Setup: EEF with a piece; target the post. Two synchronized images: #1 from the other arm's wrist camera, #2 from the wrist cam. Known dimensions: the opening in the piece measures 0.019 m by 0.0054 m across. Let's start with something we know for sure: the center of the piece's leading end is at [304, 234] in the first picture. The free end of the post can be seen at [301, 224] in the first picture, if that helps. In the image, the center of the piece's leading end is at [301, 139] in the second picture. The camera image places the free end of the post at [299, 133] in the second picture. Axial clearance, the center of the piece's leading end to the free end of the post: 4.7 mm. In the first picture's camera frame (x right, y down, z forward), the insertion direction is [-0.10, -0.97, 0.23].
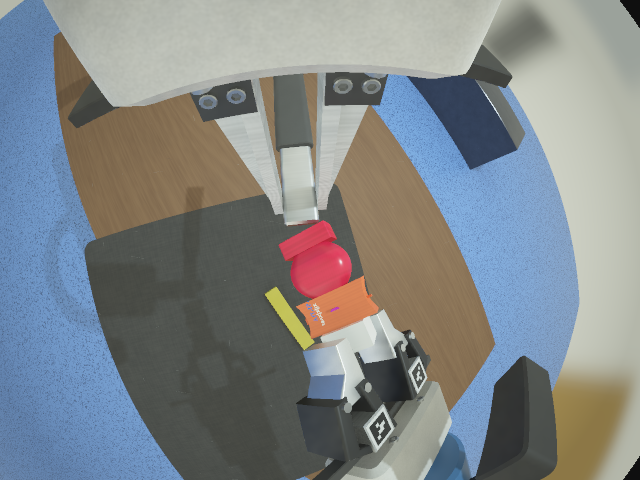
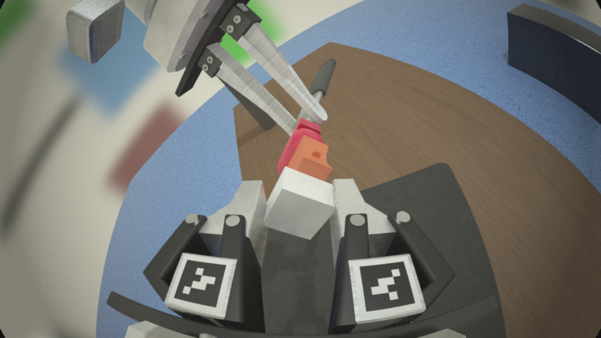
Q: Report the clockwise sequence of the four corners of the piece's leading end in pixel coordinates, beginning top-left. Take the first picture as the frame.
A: [277, 244], [323, 219], [329, 223], [288, 246]
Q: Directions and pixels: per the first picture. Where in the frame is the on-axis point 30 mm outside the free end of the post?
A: [307, 281]
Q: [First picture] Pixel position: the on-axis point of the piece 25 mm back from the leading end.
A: [324, 277]
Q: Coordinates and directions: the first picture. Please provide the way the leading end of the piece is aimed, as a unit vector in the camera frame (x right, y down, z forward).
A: [-0.41, -0.89, 0.21]
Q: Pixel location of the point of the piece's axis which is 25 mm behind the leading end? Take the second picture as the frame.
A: [300, 160]
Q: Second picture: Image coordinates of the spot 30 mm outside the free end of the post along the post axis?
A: [286, 166]
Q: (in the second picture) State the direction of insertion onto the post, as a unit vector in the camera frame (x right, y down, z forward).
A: [0.24, -0.73, 0.64]
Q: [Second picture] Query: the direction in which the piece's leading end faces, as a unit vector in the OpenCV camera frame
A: [0.02, -0.58, 0.81]
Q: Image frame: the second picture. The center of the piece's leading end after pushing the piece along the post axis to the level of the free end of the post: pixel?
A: [302, 134]
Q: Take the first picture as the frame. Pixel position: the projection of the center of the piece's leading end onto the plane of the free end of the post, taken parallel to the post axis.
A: [303, 225]
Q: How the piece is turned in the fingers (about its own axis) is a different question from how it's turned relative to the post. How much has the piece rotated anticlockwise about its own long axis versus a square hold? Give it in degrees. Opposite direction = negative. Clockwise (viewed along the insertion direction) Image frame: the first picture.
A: -27
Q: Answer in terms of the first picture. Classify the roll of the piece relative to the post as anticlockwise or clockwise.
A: anticlockwise
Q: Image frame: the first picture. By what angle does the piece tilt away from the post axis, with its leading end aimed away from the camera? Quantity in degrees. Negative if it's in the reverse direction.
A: 0
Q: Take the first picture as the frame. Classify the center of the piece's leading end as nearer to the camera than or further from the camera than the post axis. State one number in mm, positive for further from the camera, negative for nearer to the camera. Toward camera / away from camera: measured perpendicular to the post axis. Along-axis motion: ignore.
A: 2.2
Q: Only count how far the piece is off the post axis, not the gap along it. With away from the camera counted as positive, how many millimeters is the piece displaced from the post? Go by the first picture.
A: 2.2 mm
